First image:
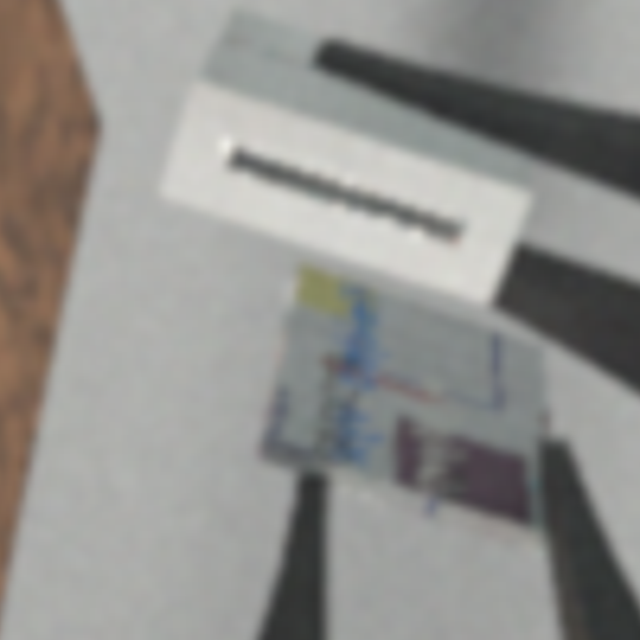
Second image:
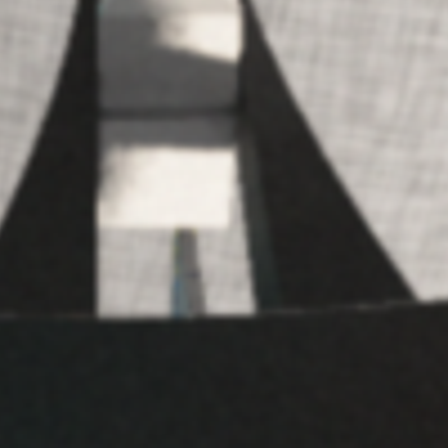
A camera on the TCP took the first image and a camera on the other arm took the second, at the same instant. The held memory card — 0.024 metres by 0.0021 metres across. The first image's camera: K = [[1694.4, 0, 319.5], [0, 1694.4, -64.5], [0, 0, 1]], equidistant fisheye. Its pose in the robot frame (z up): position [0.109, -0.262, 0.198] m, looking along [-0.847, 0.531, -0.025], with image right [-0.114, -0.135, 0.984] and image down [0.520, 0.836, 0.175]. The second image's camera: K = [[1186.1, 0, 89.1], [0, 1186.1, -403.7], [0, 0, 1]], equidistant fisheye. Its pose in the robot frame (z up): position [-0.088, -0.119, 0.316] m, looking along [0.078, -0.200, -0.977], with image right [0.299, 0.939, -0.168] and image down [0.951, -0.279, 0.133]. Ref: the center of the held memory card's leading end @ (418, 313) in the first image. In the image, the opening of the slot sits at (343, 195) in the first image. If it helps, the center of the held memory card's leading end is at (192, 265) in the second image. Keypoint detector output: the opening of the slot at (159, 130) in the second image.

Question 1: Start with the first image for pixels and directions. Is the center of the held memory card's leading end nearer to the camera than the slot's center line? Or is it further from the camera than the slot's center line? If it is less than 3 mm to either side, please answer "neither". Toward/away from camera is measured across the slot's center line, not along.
further
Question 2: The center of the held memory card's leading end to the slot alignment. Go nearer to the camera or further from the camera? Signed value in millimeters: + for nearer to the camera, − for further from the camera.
5.3
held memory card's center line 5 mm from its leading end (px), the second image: (190, 296)
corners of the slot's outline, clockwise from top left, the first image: (230, 144), (464, 223), (456, 244), (223, 166)
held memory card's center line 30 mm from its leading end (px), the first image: (411, 486)
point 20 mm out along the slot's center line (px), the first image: (322, 281)
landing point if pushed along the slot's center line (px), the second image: (196, 181)
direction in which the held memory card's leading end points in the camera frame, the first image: [0.07, -0.24, 0.97]
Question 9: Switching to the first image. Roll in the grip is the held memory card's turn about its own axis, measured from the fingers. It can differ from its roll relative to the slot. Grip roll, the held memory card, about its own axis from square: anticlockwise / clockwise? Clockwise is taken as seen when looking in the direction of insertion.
clockwise
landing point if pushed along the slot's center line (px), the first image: (425, 258)
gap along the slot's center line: 12.4 mm
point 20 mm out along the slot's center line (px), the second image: (155, 258)
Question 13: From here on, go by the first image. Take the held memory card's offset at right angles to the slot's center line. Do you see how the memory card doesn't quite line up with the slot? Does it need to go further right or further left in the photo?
It needs to go further left.
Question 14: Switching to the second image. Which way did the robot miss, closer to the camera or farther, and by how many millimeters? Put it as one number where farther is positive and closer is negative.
-9.5 mm
